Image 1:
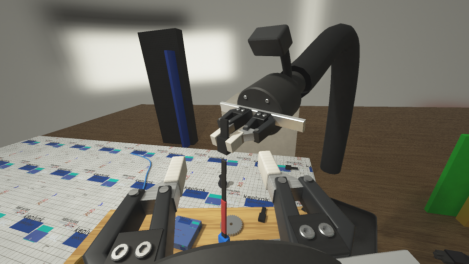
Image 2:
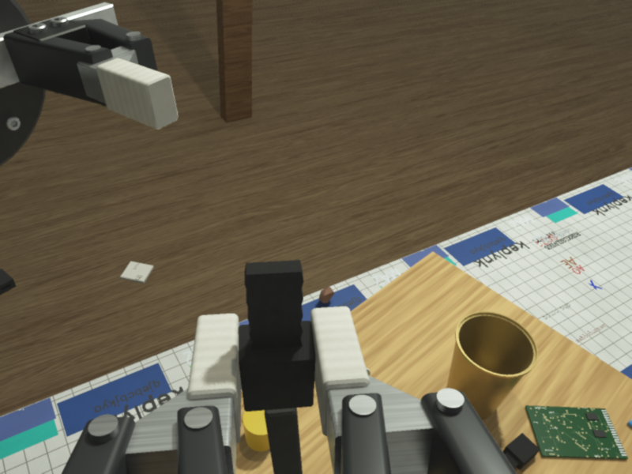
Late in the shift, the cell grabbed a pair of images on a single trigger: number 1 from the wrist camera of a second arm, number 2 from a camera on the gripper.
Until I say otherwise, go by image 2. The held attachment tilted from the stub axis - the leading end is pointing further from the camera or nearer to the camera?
Further

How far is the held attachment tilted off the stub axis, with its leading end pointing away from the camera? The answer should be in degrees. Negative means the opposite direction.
2

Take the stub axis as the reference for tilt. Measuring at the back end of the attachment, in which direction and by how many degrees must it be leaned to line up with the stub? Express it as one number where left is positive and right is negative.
+3°

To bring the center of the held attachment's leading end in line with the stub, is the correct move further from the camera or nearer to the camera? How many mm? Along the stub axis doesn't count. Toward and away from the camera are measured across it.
Further, 1.5 mm

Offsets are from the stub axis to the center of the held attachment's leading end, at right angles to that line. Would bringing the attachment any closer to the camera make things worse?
Yes
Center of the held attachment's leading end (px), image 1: (224, 151)
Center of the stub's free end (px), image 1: (223, 160)
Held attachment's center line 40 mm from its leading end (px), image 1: (224, 119)
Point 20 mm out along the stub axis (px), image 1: (223, 145)
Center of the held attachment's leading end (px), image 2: (278, 390)
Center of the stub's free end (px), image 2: (280, 410)
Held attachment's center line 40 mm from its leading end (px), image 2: (273, 270)
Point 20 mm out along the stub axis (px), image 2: (274, 360)
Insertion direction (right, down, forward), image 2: [0.03, 0.75, 0.66]
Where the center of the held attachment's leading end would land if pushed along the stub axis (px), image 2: (281, 415)
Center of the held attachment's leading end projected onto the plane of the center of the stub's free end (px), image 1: (224, 159)

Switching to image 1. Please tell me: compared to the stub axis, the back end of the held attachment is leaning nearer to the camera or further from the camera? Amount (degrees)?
Further, 3°

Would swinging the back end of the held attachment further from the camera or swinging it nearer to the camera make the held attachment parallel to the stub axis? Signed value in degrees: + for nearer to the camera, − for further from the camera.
3

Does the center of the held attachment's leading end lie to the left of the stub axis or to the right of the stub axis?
Right
